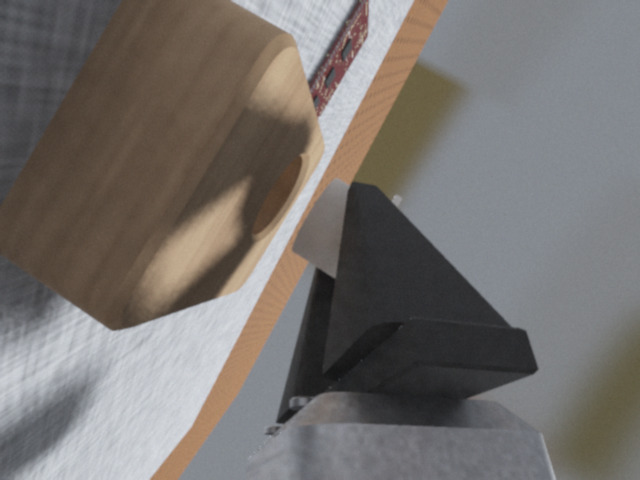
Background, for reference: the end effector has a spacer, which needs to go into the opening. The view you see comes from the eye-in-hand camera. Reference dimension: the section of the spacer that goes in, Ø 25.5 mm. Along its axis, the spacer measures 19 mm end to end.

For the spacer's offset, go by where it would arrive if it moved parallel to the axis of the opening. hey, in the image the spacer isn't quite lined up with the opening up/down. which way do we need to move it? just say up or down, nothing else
down

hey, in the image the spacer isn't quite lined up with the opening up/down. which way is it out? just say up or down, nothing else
up

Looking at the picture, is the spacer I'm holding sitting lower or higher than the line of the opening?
higher
